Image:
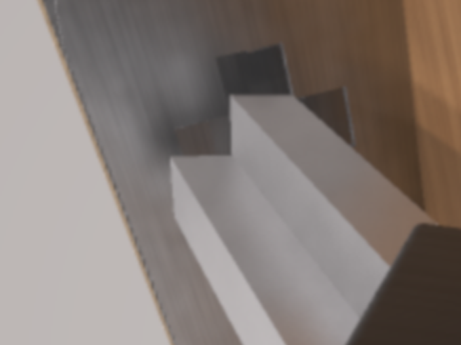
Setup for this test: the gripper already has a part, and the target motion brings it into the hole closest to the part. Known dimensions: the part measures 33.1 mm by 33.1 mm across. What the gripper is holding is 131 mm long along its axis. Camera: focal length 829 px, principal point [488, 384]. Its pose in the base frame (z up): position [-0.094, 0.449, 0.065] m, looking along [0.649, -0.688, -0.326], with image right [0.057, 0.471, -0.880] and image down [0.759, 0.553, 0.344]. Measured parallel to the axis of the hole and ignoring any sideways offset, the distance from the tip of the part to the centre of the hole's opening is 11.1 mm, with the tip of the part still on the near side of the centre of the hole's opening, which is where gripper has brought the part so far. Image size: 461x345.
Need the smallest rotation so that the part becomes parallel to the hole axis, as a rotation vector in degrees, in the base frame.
[0, 0, -3]
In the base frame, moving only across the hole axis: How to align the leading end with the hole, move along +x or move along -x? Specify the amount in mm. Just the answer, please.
3.5 mm -x
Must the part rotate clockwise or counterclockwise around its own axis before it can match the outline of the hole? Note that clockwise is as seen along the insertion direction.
counterclockwise
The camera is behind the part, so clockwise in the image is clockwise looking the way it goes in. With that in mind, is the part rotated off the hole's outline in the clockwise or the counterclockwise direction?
It's rotated off in the clockwise direction.
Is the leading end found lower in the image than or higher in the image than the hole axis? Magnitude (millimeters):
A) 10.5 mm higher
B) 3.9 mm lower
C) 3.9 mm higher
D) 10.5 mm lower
B
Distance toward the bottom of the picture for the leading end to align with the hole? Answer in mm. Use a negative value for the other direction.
-3.9
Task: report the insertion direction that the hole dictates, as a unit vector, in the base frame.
[0.00, -1.00, 0.00]
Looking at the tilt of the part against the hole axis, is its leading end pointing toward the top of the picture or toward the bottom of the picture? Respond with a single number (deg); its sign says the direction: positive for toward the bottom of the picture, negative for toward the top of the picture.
3
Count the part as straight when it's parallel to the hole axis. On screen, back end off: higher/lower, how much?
Higher, 3°
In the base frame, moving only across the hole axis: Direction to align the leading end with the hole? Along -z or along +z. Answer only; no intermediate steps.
-z
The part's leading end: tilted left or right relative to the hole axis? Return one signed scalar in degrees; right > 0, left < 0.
0
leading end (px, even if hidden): [262, 182]
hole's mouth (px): [270, 137]
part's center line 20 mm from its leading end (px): [293, 222]
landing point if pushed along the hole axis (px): [246, 161]
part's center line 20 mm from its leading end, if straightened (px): [294, 226]
